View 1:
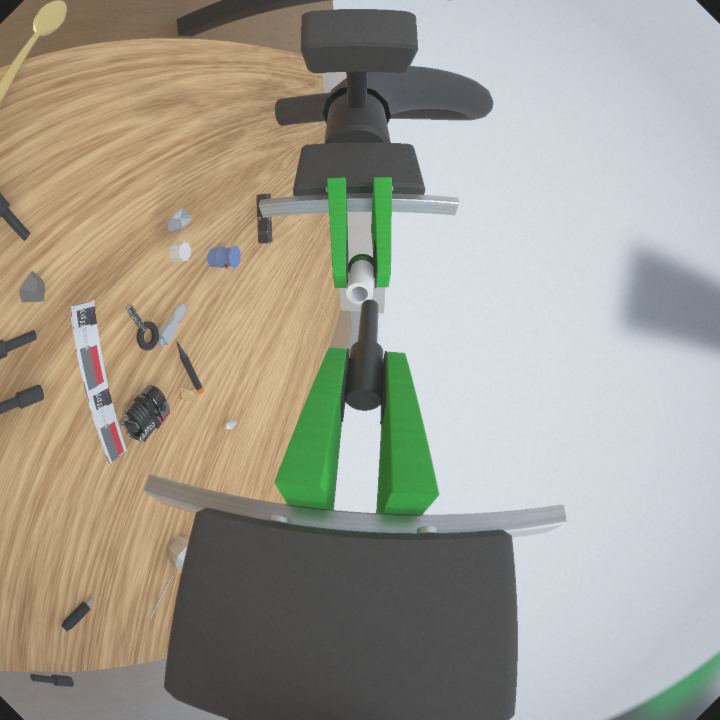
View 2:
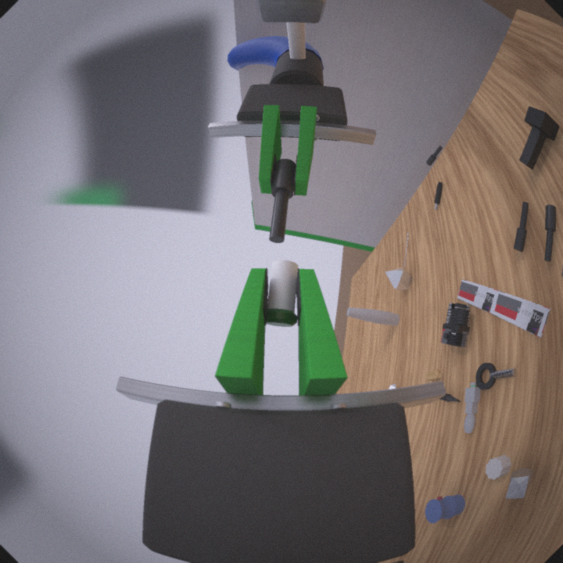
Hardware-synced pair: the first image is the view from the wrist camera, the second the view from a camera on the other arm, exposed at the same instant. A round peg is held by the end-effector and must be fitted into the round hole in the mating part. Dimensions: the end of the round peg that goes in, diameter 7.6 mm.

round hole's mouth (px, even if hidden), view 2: [285, 265]
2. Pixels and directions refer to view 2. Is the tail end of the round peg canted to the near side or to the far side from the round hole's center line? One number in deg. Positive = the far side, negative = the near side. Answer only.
-1
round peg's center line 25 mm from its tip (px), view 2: [281, 198]
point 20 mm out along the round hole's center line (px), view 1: [356, 320]
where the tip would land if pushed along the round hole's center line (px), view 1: [371, 290]
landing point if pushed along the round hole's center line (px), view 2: [273, 262]
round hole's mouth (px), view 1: [359, 294]
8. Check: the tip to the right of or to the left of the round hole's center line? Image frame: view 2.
left
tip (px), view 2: [276, 239]
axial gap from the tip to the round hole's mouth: 12.2 mm
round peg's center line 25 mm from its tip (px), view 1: [367, 345]
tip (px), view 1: [369, 306]
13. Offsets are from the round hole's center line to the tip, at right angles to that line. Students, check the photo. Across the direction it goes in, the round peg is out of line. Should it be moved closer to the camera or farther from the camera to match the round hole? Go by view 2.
Farther
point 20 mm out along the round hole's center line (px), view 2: [288, 229]
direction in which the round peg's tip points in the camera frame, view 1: [0.06, -0.71, 0.70]
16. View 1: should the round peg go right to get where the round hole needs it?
no
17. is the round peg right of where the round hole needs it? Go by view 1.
yes
